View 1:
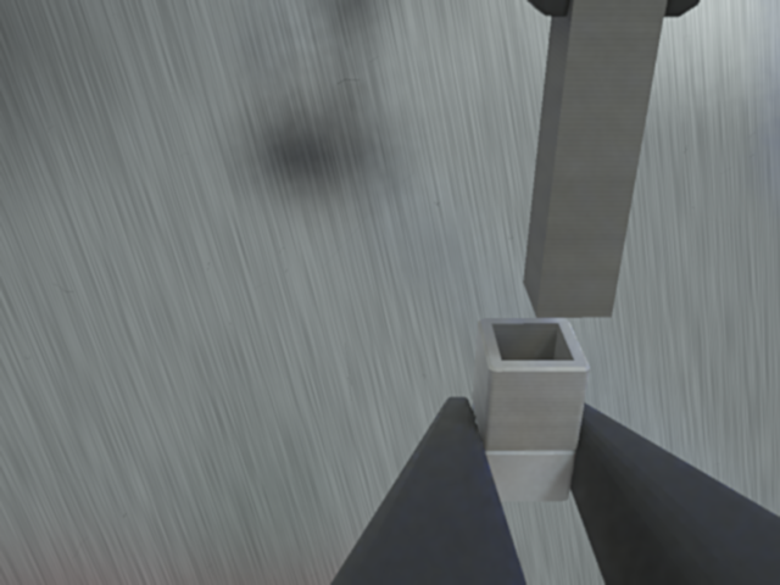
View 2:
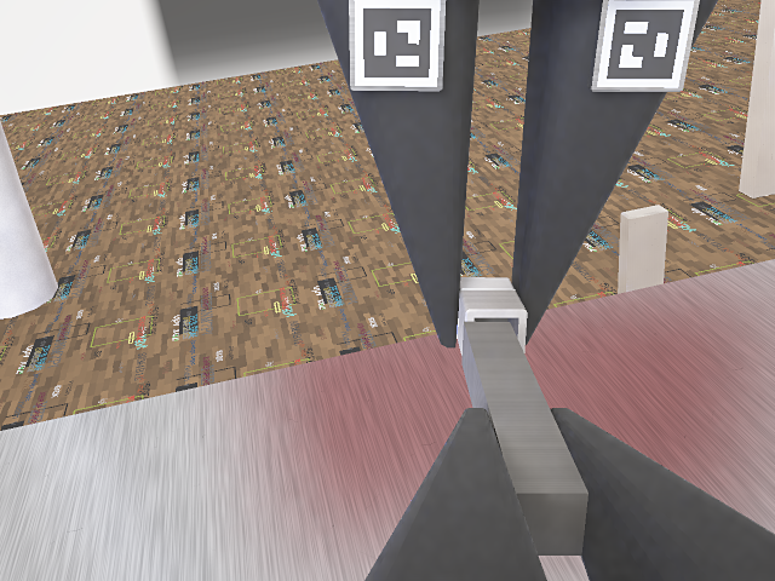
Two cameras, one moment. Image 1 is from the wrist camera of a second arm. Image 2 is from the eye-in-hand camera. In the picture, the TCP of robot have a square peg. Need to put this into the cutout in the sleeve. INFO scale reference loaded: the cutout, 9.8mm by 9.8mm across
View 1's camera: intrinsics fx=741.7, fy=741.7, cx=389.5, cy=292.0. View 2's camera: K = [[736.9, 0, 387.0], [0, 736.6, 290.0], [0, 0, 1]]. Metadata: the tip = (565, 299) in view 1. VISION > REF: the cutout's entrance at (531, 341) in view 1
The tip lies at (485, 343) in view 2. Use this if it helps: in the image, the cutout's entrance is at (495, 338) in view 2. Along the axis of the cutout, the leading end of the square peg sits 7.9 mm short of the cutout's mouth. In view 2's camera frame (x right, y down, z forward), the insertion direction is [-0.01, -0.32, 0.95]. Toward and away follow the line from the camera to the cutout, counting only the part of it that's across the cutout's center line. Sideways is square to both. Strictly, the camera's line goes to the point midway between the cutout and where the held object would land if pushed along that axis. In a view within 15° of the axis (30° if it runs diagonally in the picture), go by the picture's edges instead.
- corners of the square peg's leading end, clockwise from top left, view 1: (522, 282), (592, 282), (611, 317), (536, 317)
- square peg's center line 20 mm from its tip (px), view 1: (585, 151)
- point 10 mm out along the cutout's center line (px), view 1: (538, 277)
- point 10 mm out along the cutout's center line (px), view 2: (502, 357)
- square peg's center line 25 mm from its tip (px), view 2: (504, 398)
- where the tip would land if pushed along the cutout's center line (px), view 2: (480, 329)
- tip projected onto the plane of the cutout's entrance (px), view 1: (558, 350)
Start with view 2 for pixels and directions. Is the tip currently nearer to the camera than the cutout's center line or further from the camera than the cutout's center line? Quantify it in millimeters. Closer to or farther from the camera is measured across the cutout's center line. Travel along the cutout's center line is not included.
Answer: 3 mm nearer
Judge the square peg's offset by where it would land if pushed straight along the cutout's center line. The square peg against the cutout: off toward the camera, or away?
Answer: toward the camera
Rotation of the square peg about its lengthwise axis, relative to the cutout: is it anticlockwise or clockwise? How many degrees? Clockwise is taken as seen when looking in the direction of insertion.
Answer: 0°
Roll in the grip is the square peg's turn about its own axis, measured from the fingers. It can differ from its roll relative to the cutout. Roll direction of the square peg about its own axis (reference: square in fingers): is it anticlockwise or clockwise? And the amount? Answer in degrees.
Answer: 0°
